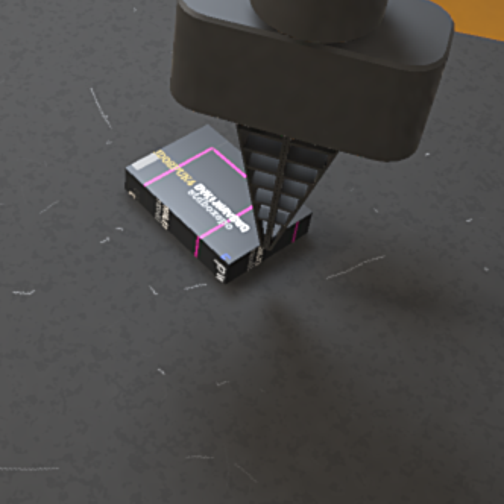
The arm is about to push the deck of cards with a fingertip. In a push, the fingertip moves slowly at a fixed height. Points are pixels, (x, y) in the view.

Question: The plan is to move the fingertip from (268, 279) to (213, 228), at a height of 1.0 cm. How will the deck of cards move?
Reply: It slides, and turns clockwise by about 15° (seen from above).
